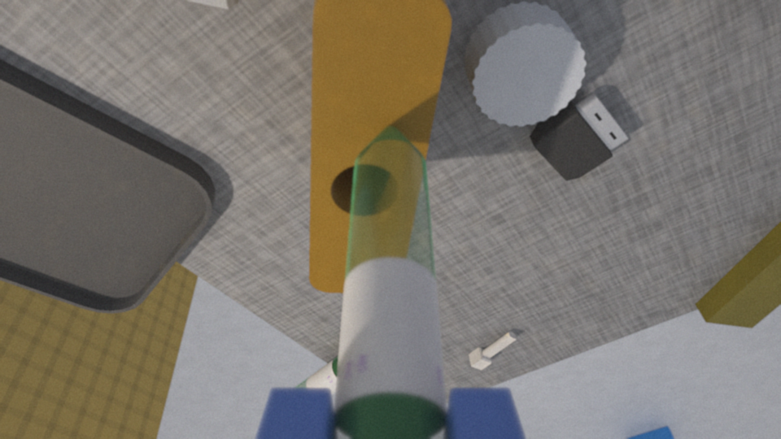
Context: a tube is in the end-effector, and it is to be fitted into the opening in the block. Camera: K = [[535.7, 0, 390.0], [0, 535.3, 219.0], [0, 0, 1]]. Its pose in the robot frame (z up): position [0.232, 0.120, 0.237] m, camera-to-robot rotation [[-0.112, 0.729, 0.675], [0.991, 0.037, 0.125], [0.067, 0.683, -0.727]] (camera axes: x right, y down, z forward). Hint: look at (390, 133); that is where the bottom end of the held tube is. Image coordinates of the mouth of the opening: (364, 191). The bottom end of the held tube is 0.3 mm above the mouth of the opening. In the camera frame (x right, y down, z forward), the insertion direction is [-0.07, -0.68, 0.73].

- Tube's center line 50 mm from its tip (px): (390, 259)
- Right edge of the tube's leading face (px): (398, 132)
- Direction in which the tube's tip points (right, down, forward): [0.00, -0.68, 0.73]
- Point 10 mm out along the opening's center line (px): (365, 212)
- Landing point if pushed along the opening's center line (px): (390, 132)
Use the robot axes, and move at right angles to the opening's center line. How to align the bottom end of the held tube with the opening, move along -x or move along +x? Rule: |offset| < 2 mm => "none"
+x
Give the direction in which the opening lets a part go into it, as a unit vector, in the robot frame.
[0.00, 0.00, -1.00]
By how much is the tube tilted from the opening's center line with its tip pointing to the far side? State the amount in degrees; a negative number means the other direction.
0
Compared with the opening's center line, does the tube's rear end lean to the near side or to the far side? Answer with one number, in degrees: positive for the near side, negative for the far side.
0
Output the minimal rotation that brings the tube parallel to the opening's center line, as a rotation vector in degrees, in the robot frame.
[-4, 0, 0]
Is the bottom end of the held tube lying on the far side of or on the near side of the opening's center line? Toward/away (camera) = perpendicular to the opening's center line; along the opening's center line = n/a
Near side
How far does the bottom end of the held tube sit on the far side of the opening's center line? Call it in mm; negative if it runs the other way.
-22
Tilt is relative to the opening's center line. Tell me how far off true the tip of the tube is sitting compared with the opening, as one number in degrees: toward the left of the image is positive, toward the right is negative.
-4°
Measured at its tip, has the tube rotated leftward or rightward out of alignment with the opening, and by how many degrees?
Rightward, 4°
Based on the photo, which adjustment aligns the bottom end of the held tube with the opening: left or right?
Left
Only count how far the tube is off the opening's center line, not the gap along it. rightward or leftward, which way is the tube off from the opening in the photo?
rightward
